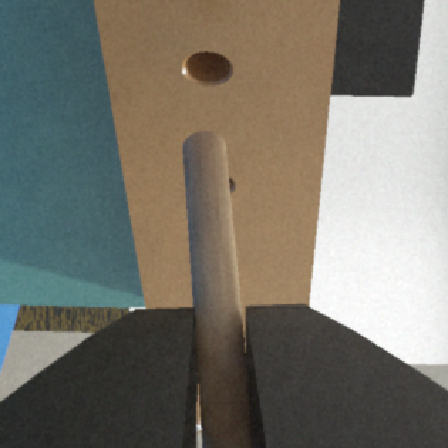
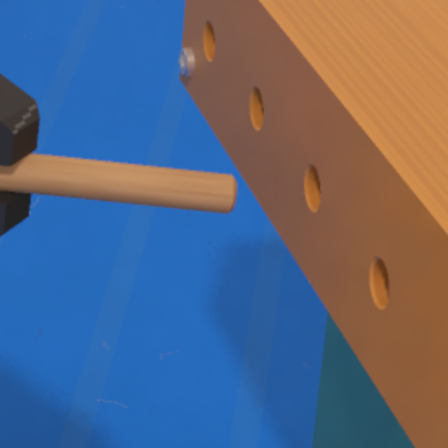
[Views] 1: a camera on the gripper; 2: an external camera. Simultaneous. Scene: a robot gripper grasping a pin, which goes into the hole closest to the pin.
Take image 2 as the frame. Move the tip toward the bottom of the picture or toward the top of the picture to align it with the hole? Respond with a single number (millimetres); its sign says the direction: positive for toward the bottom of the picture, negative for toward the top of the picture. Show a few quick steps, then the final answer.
Tip at (233, 194), hole at (312, 187)
Gap along the axis ≈ 11.0 mm
Pushed straight in, it lands at (313, 189)
Its miss has a component of 1.8 px toward the bottom of the picture
Scale that way ≈ 7.65 px/mm
Offset = 1.8 / 7.65 = 0.2 mm
Answer: -0.2
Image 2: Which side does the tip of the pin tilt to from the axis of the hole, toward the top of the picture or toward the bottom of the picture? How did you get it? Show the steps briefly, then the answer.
Tip at (233, 194)
20 mm back along its center line: (81, 178)
If it were straight, that would be at (83, 204)
The difference has a component of 25.6 px toward the top of the picture
At about 7.84 px/mm, that's 25.6 / 7.84 = 3.3 mm
Its back end leans asin(3.3 / 20) = 9° that way, so its tip points toward the bottom of the picture
Answer: Down
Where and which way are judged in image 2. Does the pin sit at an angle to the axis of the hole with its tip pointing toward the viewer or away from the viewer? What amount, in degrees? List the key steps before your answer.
If it were straight, the pin would be seen about 73° from end-on
It's seen about 78° from end-on
Its back end leans 78 - 73 = 5° away from the viewer, so its tip points toward the viewer
Answer: Toward, 5°
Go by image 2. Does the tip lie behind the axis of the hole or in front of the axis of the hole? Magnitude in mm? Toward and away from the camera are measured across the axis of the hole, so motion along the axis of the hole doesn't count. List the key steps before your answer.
Image 2: tip at (233, 194), hole at (312, 187)
Image 1: tip at (203, 143), hole at (207, 69)
Let g be the gap along the axis, d the offset away from image 2's camera, and s the offset downward in image 2
s ≈ 0.2 mm
In image 2 it looks 10.3 mm out along the axis: 0.94 g + 0.33 d = 10.3
In image 1 it looks 8.7 mm out along the axis: 0.76 g - 0.55 d + 0.35 s = 8.7
Solving: g = 11.1 mm, d = -0.4 mm
Answer: In front, 0.4 mm
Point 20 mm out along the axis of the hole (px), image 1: (199, 203)
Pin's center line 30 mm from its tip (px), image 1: (220, 348)
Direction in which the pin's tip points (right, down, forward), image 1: [-0.07, -0.81, 0.59]
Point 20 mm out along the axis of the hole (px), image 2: (165, 197)
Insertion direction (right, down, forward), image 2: [0.98, -0.05, 0.21]
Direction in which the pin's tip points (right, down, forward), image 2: [0.99, 0.11, 0.13]
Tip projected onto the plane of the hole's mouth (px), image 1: (208, 72)
